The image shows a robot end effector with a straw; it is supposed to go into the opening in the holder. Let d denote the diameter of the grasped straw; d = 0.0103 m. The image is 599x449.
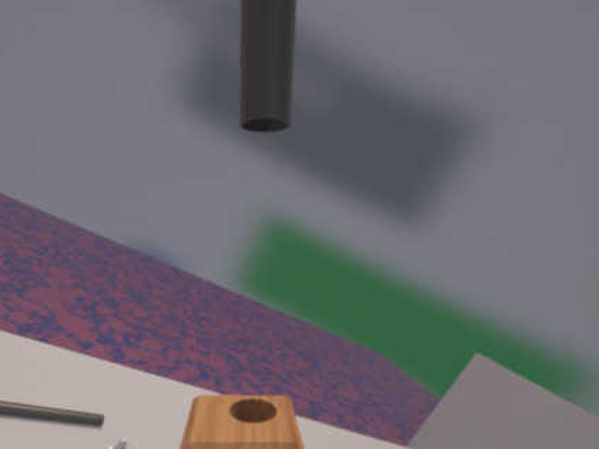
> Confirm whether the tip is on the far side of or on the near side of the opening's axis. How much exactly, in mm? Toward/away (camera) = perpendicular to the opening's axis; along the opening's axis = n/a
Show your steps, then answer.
Tip at (264, 125), opening at (253, 410)
Gap along the axis ≈ 65.2 mm
Pushed straight in, it lands at (260, 412)
Its miss has a component of 2.4 px to the near side
Scale that way ≈ 1.98 px/mm
Offset = 2.4 / 1.98 = 1.2 mm
=> near side, 1.2 mm
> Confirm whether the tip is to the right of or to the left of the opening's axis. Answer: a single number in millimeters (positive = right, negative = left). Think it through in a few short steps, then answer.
Tip at (264, 125), opening at (253, 410)
Gap along the axis ≈ 65.2 mm
Pushed straight in, it lands at (260, 412)
Its miss has a component of 7.1 px right
Scale that way ≈ 3.87 px/mm
Offset = 7.1 / 3.87 = 1.8 mm
=> 1.8
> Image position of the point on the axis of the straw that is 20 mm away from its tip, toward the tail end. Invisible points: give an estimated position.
(268, 3)
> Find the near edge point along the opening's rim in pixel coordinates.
(252, 423)
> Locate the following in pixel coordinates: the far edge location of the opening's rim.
(253, 398)
